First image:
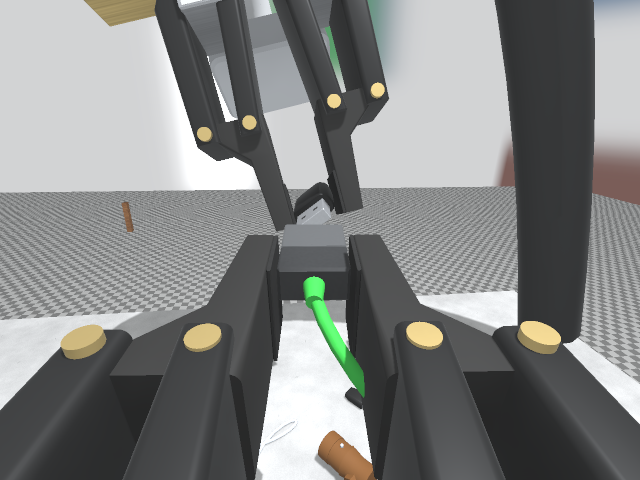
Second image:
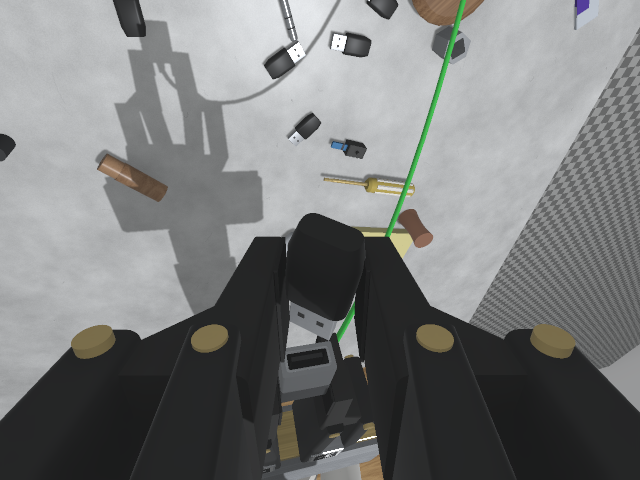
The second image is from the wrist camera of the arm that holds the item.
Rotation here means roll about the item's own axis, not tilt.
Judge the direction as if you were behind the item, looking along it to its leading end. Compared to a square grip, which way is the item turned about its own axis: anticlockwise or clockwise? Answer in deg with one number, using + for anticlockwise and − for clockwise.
-25

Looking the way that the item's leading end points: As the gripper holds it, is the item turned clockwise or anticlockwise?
Clockwise

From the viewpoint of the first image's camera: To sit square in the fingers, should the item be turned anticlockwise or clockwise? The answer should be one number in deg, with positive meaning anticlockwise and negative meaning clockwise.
-25

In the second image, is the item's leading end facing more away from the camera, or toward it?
Away
